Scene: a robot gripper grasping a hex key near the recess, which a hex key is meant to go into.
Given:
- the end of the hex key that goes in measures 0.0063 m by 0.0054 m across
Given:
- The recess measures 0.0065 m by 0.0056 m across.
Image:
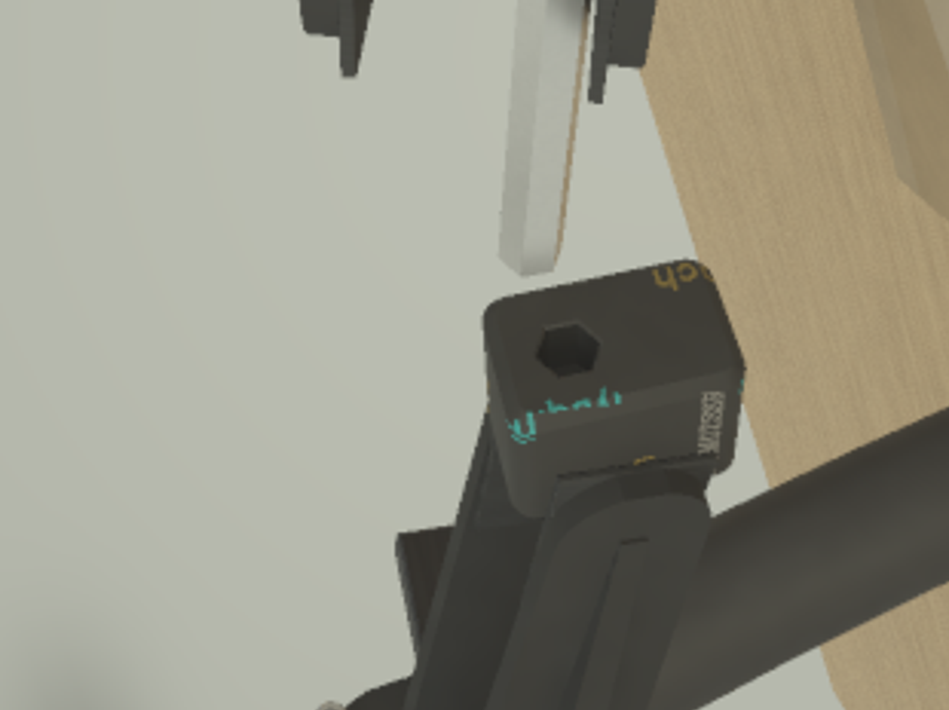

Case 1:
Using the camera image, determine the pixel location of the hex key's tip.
[529, 254]

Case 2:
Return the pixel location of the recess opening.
[568, 348]

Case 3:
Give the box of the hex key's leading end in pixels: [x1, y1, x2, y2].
[498, 229, 560, 279]

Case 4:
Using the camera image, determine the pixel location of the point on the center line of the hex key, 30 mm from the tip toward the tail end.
[551, 38]

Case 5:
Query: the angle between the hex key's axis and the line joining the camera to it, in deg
36°

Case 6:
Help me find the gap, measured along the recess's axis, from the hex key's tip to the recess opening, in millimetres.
11.0 mm

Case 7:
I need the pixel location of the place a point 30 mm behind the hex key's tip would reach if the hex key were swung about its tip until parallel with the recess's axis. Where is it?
[522, 35]

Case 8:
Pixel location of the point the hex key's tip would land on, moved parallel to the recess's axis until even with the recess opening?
[531, 320]

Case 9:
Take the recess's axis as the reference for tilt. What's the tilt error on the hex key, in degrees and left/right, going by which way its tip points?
4° left

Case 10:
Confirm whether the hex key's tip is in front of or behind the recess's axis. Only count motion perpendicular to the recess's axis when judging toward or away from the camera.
behind

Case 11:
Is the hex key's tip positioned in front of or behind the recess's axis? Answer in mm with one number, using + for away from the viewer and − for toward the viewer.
3.5

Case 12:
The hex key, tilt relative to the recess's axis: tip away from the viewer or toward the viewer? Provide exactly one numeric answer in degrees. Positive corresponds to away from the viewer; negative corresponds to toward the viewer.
1
